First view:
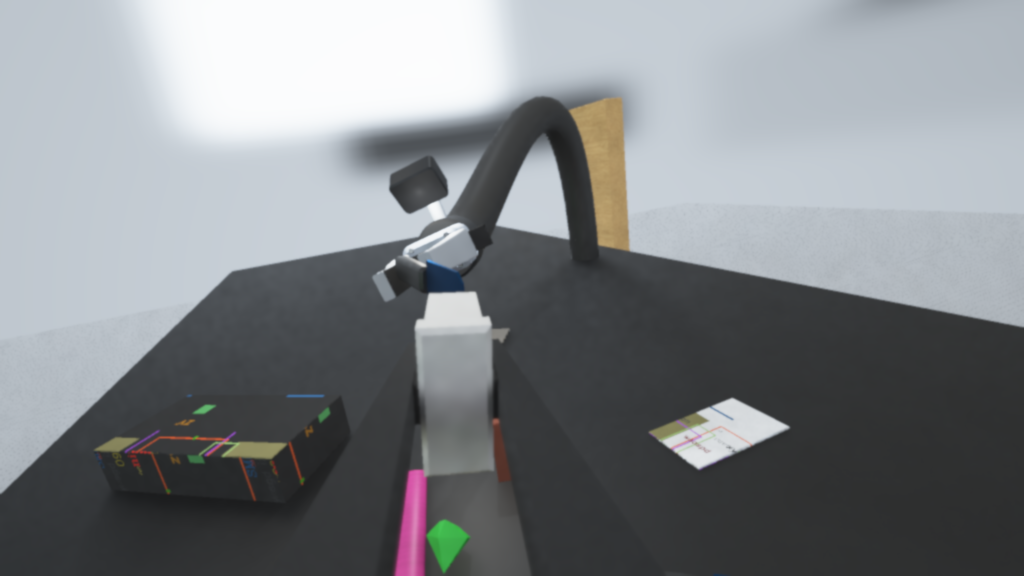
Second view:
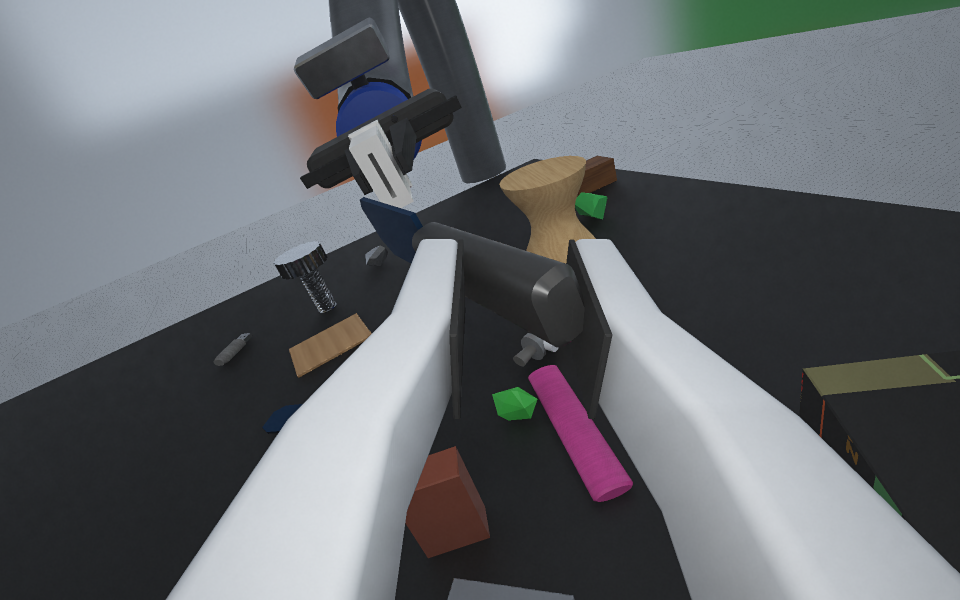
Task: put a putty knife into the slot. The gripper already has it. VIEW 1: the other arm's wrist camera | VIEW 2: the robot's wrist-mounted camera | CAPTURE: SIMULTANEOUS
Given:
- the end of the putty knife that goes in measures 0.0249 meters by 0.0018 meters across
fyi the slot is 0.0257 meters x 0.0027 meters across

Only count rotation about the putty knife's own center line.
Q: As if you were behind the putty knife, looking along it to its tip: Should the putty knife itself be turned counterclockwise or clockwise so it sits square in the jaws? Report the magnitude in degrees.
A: 28° clockwise

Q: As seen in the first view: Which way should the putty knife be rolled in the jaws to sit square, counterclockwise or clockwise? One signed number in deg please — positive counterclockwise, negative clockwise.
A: 28

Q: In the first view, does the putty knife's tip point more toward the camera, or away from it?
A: Toward

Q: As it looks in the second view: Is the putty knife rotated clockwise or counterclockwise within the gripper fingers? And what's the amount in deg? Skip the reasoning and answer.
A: 28° counterclockwise
